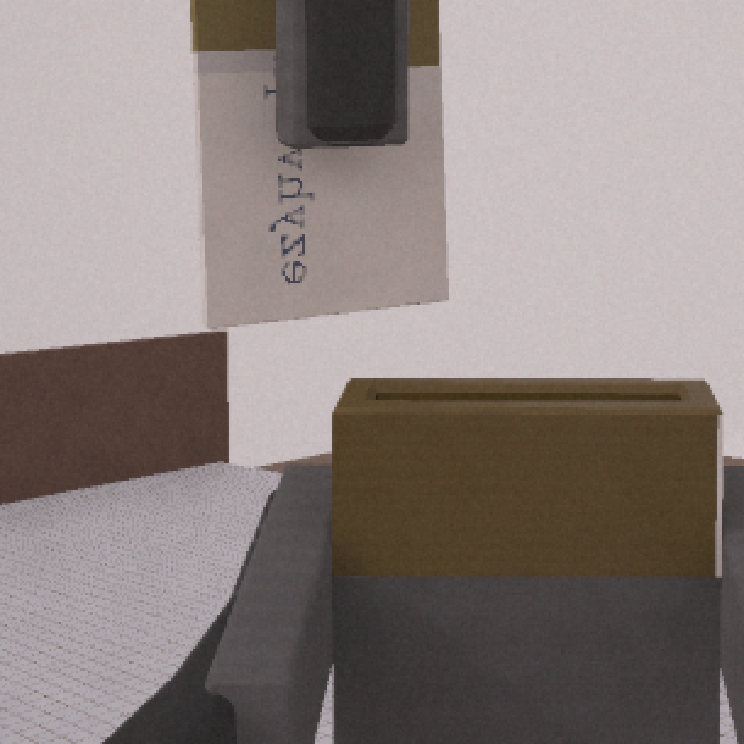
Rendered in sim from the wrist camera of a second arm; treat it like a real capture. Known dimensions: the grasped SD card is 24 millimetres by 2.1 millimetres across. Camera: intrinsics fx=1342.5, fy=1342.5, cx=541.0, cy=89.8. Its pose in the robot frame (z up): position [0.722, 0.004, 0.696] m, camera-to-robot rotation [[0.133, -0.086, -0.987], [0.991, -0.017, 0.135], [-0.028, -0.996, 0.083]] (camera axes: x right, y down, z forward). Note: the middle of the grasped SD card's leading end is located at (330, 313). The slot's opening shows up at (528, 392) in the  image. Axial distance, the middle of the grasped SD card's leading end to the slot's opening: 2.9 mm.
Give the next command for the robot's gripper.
Tilt the grasped SD card's tail end 2.1 deg right, pivoting on its leading end. Roll it 26.5 deg clockwise, as seen from its tail end. Move the grasped SD card 17.8 mm right and 18.2 mm toward the camera. Then guide it straight in.
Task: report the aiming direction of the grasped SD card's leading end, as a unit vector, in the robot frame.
[-0.11, 0.02, -0.99]
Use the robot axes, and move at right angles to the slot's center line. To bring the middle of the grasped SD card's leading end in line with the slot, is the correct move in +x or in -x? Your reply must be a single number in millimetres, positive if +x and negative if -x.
18.9
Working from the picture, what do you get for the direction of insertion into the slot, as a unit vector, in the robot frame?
[-0.14, -0.02, -0.99]
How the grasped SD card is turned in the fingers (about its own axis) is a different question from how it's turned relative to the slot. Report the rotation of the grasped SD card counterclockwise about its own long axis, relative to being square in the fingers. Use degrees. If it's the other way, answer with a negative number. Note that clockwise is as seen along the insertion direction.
3.4
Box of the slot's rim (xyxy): [372, 385, 683, 399]
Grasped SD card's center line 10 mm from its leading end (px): (326, 210)
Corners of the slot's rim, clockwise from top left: (377, 385), (678, 386), (683, 399), (372, 398)
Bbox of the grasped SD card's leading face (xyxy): [202, 298, 449, 330]
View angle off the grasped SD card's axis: 79.6 deg
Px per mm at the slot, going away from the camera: 3.4
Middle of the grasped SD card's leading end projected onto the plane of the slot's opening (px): (330, 343)
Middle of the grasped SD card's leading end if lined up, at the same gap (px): (528, 358)
